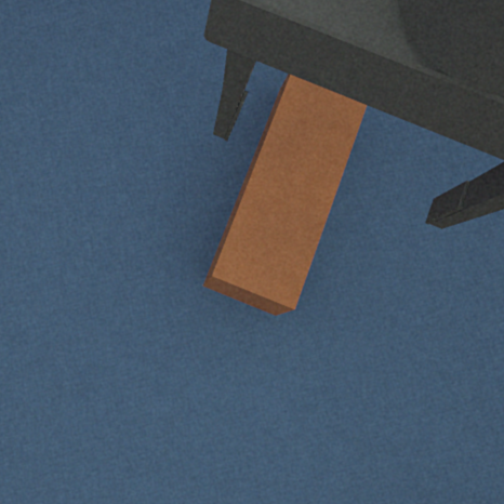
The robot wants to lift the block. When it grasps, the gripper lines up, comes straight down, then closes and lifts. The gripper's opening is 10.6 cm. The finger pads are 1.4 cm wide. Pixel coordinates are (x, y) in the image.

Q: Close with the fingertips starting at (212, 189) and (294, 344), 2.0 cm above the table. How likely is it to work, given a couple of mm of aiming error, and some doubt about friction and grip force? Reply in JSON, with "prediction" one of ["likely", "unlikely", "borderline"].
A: {"prediction": "borderline"}
